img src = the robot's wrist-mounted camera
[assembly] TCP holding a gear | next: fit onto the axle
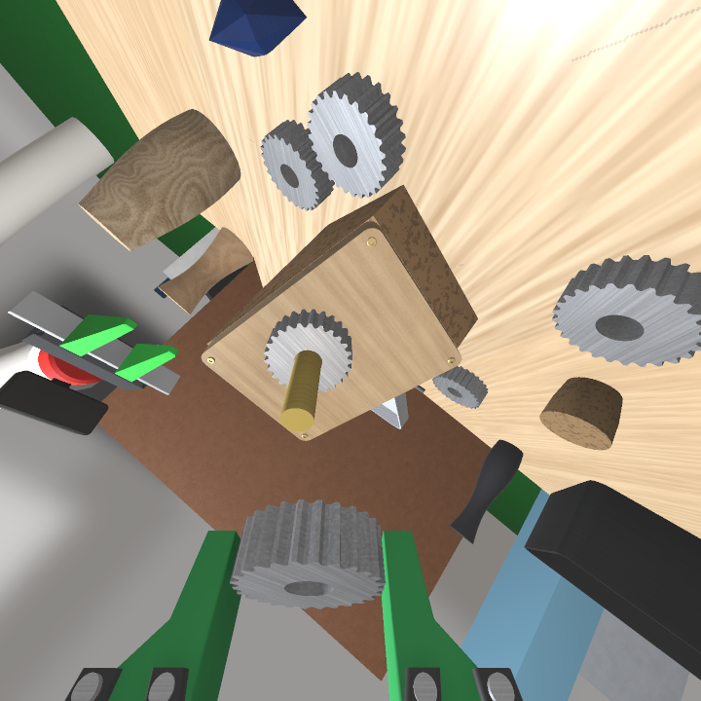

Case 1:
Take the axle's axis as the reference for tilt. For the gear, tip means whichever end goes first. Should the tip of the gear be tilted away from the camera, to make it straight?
Yes
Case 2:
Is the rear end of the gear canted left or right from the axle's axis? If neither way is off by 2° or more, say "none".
none
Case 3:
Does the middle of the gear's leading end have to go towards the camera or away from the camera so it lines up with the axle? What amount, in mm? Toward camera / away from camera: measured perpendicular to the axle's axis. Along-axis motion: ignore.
Towards, 13 mm
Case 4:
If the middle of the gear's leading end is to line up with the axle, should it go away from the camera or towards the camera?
Towards
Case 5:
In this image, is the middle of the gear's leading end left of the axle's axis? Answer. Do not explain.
No
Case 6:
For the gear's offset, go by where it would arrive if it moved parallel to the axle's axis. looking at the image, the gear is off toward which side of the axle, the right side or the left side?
the right side
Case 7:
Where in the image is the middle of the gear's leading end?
x=313, y=532
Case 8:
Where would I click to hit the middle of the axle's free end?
x=297, y=420
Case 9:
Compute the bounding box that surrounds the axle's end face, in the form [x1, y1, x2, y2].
[280, 408, 314, 431]
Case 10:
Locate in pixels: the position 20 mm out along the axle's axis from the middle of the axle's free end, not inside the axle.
x=287, y=467
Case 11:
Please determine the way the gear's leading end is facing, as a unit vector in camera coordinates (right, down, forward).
[0.00, -0.61, 0.80]
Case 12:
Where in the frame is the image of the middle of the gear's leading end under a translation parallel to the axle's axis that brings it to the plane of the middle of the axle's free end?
x=321, y=445
